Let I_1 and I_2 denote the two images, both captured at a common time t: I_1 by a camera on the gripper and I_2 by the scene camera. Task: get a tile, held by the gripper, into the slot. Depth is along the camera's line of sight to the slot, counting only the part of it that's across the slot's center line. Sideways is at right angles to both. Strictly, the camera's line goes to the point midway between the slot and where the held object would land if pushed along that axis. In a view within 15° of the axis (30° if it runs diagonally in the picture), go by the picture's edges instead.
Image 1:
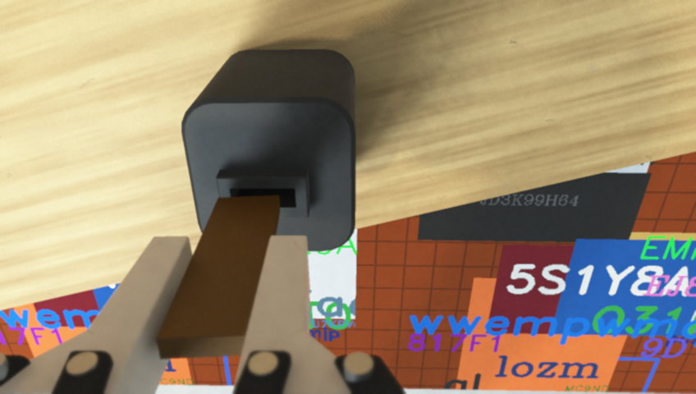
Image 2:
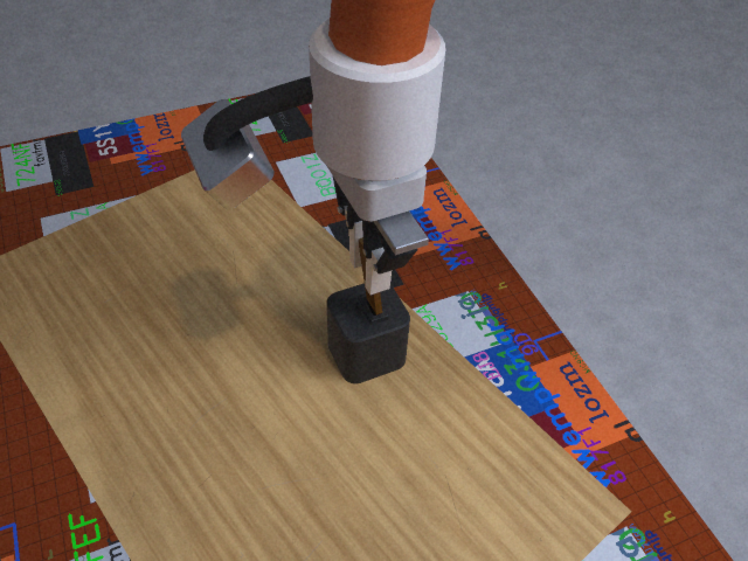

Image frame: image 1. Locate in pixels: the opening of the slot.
[263, 198]
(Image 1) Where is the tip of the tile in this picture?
[249, 203]
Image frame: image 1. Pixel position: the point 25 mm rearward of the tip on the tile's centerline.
[237, 245]
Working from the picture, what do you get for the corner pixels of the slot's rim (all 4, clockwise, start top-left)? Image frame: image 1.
[229, 188], [295, 188], [296, 207], [231, 207]
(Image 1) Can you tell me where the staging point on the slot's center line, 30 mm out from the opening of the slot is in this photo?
[244, 257]
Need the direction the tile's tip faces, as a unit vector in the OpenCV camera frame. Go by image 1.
[-0.04, -0.41, 0.91]
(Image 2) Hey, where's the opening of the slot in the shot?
[372, 305]
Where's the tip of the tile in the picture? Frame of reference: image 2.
[374, 305]
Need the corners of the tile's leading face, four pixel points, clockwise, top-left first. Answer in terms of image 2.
[366, 299], [372, 296], [382, 312], [376, 315]
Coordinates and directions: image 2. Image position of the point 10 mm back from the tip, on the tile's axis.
[373, 296]
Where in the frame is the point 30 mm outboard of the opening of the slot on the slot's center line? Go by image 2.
[373, 278]
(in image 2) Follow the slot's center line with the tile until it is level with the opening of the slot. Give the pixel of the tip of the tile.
[374, 308]
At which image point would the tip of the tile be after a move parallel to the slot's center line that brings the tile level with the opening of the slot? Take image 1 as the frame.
[251, 198]
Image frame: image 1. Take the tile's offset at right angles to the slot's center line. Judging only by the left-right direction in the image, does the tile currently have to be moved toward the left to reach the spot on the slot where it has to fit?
No
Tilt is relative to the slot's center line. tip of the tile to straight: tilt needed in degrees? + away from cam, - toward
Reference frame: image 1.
-7°
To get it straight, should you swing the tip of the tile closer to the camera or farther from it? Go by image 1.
closer
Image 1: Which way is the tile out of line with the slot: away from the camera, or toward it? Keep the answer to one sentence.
It is out of line away from the camera.
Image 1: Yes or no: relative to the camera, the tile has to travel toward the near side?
Yes
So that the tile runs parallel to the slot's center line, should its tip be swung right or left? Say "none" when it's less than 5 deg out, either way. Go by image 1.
none
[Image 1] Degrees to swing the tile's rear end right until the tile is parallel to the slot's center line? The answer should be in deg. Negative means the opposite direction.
-1
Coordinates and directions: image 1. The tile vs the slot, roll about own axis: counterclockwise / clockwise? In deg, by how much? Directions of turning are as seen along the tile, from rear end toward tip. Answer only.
0 deg
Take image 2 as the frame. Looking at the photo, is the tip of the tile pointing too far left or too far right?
It's pointing too far right.
